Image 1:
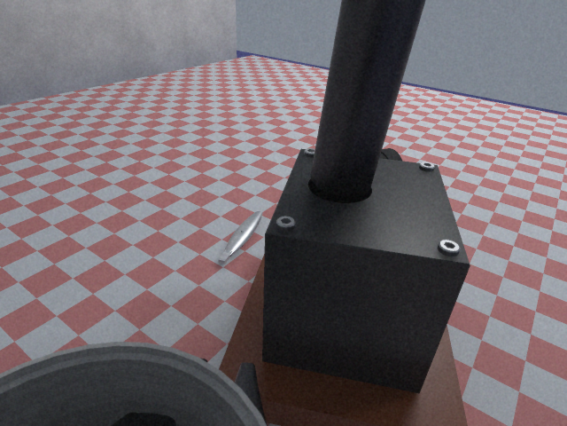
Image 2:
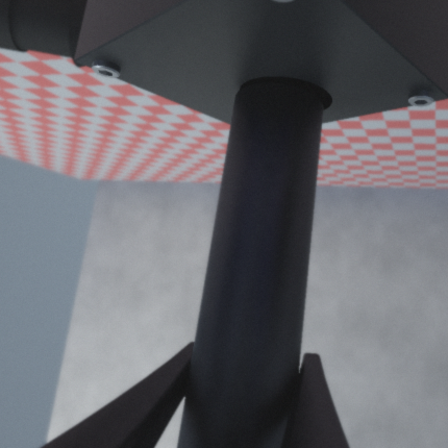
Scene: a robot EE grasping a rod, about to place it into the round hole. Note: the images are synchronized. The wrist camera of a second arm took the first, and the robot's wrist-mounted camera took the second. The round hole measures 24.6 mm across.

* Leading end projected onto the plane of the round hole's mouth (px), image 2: (280, 99)
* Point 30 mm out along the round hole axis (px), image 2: (274, 209)
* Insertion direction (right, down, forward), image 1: [-0.04, 0.84, 0.54]
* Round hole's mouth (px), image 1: (339, 186)

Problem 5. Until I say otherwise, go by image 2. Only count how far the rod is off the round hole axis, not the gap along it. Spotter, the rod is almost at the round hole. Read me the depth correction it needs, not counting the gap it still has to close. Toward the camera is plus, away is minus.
+1.7 mm

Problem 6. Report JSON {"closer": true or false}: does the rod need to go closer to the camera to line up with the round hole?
{"closer": true}

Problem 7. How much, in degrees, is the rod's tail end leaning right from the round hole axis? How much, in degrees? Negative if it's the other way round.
-1.0
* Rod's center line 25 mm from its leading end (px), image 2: (267, 195)
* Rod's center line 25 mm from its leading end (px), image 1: (355, 118)
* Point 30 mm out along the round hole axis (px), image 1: (350, 109)

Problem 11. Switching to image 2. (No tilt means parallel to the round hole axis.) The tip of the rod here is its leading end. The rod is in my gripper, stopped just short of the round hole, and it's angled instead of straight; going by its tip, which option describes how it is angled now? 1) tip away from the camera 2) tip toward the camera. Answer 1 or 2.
1

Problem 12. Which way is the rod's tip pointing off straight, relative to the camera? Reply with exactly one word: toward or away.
away
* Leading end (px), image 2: (279, 106)
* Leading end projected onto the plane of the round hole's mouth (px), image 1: (340, 183)
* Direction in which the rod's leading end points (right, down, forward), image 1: [-0.11, 0.80, 0.59]
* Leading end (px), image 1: (340, 179)
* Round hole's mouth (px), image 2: (286, 97)

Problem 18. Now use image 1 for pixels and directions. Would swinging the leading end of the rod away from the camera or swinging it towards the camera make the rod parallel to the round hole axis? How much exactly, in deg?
3.4 degrees towards

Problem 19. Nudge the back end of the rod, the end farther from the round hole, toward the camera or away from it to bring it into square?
Away from it
